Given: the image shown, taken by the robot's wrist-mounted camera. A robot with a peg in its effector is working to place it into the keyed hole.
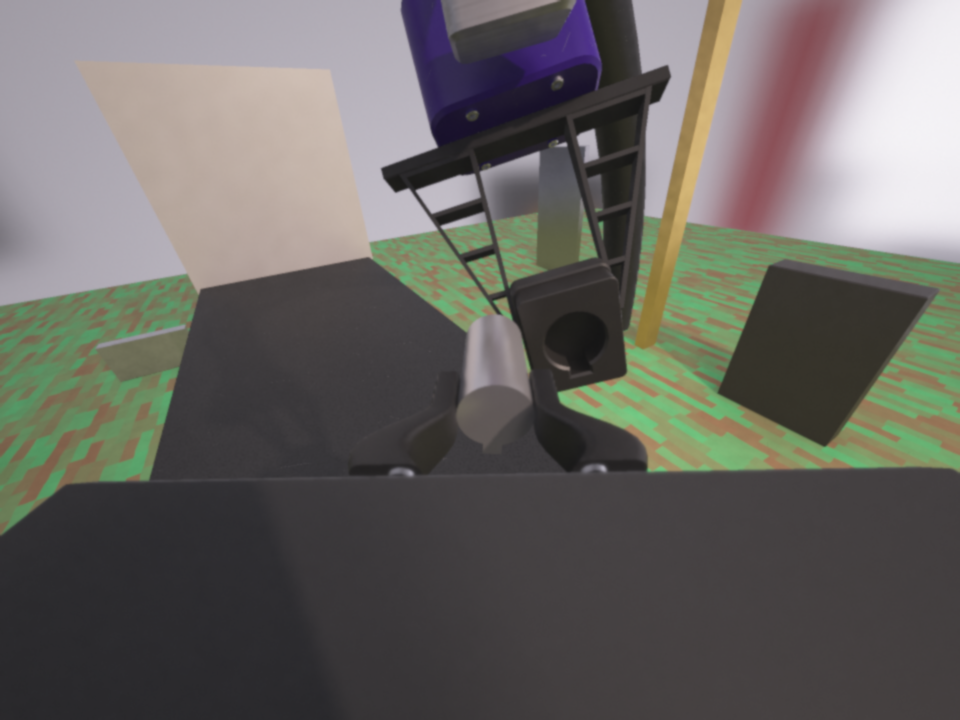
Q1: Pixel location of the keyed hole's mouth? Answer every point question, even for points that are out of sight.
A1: (575, 342)
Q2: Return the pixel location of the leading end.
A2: (493, 340)
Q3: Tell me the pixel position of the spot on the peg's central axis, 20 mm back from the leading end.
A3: (494, 367)
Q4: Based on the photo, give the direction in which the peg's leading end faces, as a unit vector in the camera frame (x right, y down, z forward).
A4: [0.01, -0.53, 0.85]
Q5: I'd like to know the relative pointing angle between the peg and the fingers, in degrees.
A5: 0
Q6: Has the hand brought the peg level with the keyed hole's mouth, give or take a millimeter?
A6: Yes
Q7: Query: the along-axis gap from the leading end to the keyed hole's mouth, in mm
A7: 0.6
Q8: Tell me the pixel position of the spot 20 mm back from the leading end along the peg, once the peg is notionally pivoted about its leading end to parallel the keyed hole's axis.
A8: (494, 366)
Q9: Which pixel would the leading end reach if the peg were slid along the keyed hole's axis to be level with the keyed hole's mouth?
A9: (493, 339)
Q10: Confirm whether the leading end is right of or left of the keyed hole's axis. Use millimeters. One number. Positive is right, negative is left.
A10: -30.5
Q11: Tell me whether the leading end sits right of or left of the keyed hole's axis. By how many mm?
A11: 30.5 mm left
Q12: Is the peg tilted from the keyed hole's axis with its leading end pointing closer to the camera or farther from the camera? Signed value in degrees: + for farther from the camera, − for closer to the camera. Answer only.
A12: -1
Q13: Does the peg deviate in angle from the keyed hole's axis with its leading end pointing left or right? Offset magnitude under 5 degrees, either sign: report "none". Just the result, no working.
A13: none
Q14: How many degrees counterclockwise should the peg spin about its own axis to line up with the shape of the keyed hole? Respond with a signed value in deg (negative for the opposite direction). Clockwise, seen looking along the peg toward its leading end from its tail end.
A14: 20
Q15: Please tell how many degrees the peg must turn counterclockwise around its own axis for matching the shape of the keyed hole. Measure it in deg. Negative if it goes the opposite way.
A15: 20
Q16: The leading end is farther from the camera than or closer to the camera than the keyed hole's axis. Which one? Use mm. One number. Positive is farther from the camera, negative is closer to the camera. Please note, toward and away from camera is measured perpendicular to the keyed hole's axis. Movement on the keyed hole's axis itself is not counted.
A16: -10.9
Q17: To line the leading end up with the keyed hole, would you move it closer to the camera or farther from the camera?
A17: Farther
